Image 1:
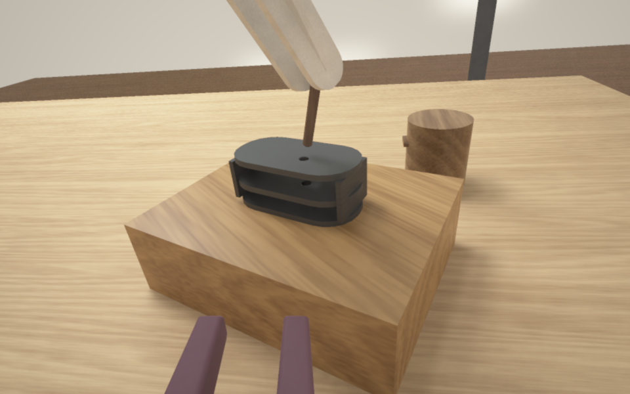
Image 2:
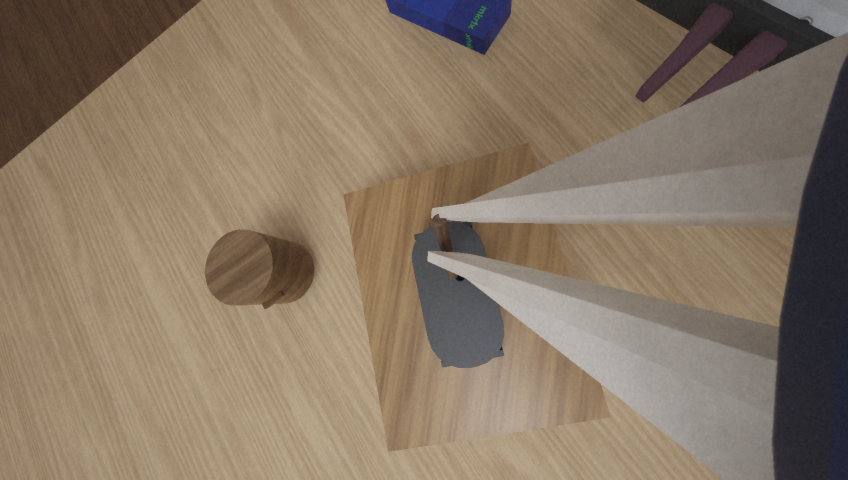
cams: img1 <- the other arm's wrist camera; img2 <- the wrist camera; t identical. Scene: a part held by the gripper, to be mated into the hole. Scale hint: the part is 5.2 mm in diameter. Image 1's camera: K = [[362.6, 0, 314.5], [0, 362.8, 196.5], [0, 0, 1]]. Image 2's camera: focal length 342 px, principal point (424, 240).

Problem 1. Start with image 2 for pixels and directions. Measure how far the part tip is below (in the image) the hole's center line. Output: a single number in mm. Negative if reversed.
-0.3
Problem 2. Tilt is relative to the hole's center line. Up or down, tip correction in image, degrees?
Up 17°
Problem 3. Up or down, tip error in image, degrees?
Down 17°
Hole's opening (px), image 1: (303, 158)
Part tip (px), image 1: (307, 145)
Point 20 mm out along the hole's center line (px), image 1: (300, 122)
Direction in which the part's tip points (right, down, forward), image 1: [-0.13, 0.73, 0.67]
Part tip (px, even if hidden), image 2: (452, 274)
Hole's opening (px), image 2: (460, 275)
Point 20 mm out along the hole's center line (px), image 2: (456, 273)
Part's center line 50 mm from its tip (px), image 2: (441, 228)
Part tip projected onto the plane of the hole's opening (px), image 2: (454, 275)
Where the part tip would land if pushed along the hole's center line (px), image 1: (308, 156)
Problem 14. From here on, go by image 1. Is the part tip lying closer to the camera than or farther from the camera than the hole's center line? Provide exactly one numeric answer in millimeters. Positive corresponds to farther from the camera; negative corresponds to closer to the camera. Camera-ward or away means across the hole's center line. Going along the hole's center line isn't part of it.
2.0
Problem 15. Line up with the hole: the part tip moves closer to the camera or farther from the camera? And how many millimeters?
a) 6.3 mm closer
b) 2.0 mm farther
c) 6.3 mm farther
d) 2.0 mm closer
d
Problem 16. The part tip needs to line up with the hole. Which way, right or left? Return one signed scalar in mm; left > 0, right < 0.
2.4
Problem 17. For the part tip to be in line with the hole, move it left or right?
Left
